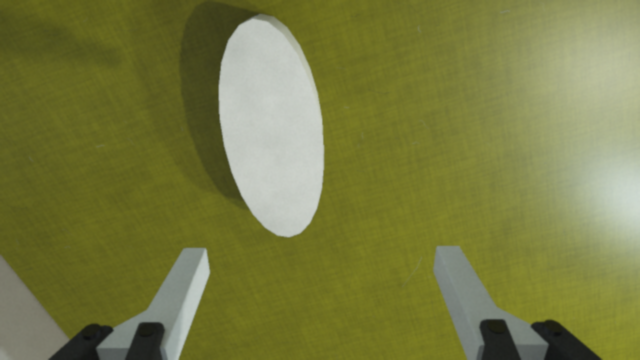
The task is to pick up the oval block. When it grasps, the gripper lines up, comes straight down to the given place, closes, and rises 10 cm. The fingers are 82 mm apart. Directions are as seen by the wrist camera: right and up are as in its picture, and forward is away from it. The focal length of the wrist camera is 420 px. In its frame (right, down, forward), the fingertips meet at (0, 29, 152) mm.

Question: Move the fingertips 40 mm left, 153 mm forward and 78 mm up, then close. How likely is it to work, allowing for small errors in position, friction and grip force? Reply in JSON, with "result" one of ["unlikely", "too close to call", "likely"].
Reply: {"result": "too close to call"}

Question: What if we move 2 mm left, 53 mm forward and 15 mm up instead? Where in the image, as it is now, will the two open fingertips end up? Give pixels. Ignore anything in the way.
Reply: (232, 209) and (400, 207)

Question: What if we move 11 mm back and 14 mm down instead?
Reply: (199, 308) and (443, 306)

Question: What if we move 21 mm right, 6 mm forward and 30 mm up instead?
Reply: (269, 179) and (487, 177)

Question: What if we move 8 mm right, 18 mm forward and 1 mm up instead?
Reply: (239, 250) and (441, 248)
